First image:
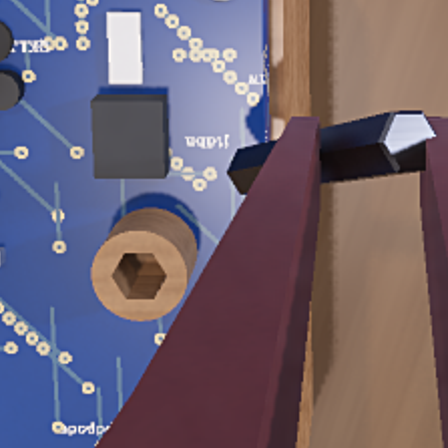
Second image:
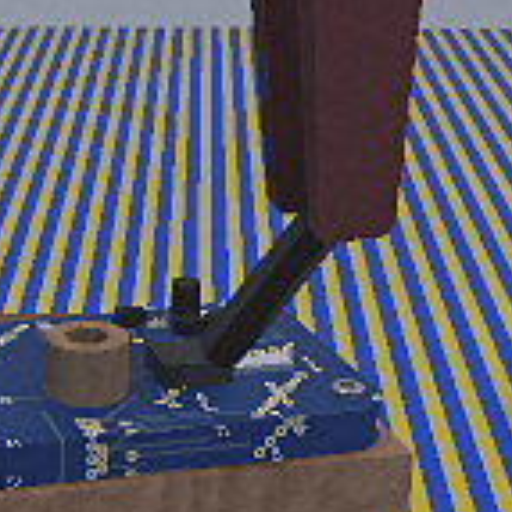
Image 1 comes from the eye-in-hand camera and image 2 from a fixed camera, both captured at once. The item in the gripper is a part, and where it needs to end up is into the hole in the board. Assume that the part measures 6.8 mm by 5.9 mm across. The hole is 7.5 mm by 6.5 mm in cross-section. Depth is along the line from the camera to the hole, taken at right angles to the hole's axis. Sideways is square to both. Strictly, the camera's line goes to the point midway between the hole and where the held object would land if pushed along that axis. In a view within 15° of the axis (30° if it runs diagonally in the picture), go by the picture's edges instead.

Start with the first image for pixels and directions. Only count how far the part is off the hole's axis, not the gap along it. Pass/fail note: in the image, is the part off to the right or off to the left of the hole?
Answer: Off to the right

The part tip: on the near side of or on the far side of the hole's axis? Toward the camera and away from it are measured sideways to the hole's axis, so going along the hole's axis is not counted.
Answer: near side

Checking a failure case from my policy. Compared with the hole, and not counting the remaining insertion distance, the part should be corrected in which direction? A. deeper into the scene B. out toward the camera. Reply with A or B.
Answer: A

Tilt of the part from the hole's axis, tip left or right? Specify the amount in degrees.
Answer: left, 16 degrees

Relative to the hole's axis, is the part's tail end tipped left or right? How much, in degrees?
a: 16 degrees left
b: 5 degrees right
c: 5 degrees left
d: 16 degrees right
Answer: d

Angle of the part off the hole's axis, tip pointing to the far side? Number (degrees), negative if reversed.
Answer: 30

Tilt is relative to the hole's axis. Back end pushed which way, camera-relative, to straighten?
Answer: Away from the camera.
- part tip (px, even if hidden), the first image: [249, 171]
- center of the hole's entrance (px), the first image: [139, 276]
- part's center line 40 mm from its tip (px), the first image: [395, 143]
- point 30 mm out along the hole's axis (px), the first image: [83, 383]
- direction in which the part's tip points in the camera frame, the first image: [-0.45, 0.17, 0.88]
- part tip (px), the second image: [216, 353]
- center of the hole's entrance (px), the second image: [87, 335]
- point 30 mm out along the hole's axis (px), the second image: [89, 148]
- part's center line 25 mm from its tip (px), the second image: [309, 239]
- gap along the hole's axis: 1.7 mm
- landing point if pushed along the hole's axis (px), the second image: [216, 363]
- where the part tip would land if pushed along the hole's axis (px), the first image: [251, 167]

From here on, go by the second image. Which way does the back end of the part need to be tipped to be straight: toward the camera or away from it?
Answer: The back end needs to be tipped away from the camera.

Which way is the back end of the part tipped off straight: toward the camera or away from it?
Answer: The back end is tipped toward the camera.
